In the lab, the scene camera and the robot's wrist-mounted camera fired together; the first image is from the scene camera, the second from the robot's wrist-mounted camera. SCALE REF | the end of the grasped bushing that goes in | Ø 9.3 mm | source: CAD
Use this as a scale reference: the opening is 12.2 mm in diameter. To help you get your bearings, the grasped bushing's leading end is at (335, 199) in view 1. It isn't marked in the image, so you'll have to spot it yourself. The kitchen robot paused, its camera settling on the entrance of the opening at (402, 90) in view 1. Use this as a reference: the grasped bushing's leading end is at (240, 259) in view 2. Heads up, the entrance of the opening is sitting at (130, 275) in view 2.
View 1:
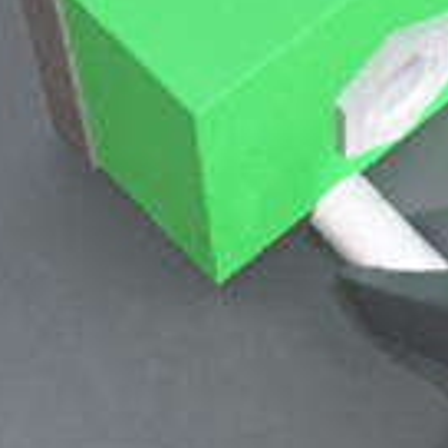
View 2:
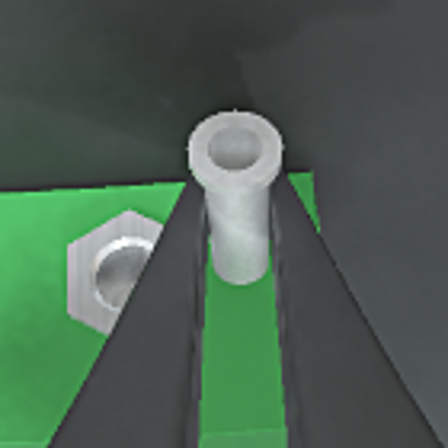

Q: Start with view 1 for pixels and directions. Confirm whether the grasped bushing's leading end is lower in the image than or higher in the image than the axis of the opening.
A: lower
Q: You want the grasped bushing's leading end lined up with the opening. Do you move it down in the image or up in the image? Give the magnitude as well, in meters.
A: up, 0.017 m
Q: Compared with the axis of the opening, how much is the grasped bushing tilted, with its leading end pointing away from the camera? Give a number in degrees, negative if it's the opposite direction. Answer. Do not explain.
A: -5.9
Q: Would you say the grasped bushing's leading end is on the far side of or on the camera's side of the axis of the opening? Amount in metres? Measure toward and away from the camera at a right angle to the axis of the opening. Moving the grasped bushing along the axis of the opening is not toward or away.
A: camera's side, 0.008 m
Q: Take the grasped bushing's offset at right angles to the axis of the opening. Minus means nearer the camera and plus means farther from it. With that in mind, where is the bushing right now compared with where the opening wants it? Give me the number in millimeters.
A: -8 mm
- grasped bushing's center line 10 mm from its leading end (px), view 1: (386, 250)
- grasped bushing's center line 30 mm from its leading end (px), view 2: (235, 153)
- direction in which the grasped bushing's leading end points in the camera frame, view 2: [0.04, 0.66, 0.75]
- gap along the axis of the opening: 0.007 m
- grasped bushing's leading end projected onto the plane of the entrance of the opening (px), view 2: (241, 274)
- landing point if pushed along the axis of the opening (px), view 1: (302, 166)
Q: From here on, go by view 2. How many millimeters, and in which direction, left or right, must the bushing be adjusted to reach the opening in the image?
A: 19 mm, left
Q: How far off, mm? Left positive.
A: -19 mm
